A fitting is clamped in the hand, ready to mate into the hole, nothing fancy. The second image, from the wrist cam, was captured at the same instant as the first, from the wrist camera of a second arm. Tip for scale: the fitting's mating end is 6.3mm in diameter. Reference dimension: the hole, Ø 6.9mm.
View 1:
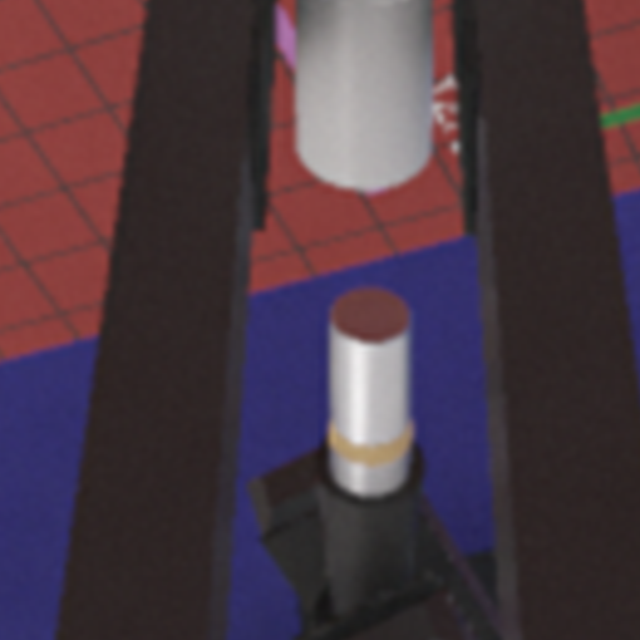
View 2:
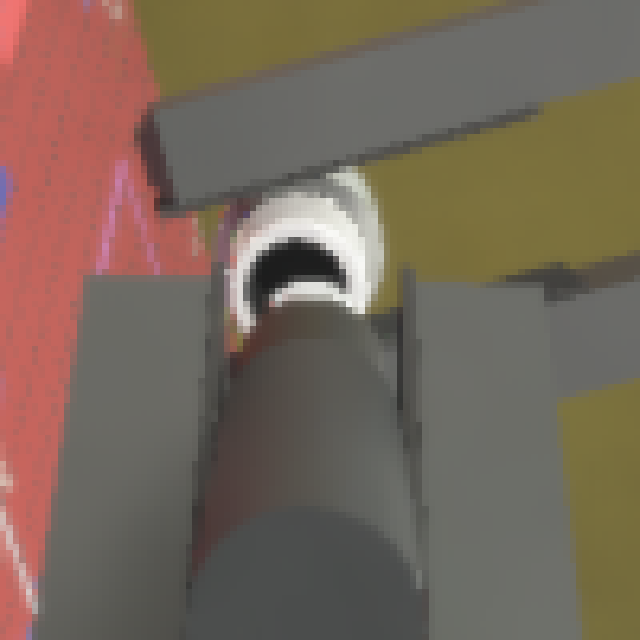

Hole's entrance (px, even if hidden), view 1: (364, 146)
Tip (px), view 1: (370, 315)
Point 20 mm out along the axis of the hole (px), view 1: (364, 344)
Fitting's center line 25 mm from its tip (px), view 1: (369, 540)
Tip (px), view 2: (311, 327)
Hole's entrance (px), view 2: (296, 290)
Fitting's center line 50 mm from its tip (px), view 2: (309, 484)
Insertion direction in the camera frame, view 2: [0.08, -0.06, 1.00]
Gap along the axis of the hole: 15.9 mm
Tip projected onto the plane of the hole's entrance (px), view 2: (312, 292)
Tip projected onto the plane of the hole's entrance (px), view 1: (370, 156)
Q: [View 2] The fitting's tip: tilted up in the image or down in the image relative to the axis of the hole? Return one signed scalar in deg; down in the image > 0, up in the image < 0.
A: 0
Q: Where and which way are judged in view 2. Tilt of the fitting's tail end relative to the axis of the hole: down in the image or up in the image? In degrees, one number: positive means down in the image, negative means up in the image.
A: 0
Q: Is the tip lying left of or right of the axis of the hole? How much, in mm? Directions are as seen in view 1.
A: Right, 0.5 mm
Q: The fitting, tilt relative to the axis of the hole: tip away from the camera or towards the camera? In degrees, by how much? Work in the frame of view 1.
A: 0°
